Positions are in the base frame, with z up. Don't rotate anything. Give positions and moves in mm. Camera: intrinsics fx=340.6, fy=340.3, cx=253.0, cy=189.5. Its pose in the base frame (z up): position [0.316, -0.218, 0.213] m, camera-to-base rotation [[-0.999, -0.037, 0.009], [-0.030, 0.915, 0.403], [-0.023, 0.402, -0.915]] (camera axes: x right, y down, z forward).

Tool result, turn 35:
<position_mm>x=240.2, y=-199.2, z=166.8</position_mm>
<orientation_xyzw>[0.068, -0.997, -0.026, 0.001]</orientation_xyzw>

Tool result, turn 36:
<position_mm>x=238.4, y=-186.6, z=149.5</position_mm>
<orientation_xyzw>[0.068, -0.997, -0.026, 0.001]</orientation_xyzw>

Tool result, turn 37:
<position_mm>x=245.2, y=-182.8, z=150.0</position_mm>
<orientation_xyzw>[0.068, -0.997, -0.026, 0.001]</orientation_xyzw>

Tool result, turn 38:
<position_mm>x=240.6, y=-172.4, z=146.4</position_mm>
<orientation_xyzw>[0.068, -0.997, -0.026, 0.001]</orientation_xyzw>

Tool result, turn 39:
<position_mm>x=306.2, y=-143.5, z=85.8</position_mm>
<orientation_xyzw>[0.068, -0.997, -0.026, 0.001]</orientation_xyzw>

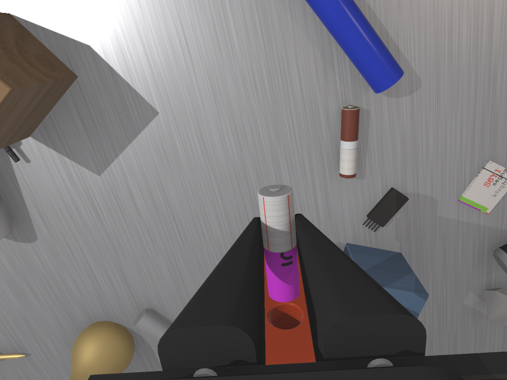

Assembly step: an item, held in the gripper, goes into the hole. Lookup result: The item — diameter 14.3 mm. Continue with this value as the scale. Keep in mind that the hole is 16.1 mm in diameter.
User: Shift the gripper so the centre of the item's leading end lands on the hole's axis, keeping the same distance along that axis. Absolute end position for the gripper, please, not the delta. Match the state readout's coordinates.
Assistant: x=306.1, y=-143.5, z=84.5
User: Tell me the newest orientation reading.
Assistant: [0.068, -0.997, -0.026, 0.001]
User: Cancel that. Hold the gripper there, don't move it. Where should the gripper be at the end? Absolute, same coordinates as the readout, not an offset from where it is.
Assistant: x=306.2, y=-143.5, z=85.8
